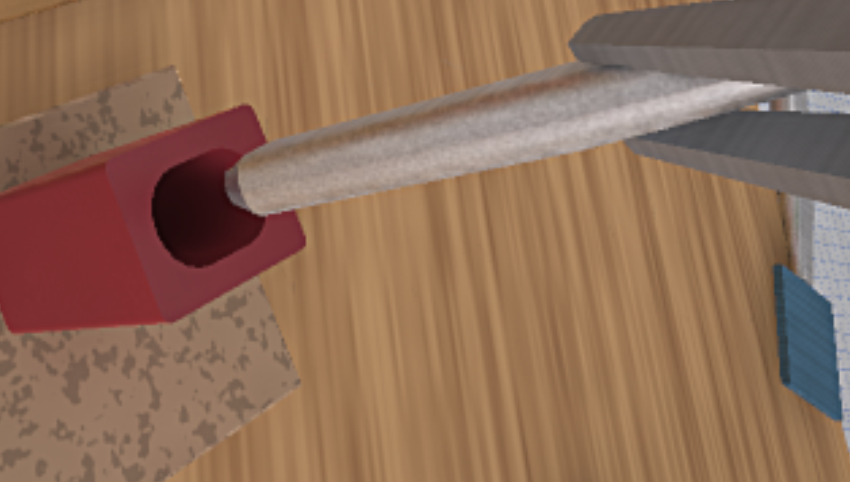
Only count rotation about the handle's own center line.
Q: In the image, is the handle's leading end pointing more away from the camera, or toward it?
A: Away
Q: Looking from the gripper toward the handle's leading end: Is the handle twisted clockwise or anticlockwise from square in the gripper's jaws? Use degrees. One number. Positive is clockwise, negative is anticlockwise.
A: 29
